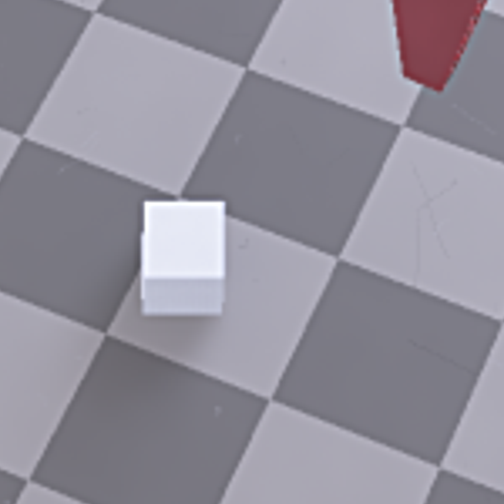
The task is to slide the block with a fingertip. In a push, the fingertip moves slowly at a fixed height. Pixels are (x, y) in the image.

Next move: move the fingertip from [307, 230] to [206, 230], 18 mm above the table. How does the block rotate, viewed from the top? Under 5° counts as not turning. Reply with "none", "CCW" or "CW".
CCW
